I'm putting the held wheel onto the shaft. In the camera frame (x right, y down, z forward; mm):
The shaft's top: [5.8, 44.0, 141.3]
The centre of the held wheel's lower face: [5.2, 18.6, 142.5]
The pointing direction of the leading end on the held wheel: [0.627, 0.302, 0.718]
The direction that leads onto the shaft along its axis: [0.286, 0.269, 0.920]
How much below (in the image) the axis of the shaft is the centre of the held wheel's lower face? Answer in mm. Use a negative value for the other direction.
-24.7
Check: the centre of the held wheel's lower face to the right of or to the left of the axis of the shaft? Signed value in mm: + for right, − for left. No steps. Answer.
1.1
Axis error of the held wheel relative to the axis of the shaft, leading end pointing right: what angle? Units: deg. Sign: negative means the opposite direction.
22
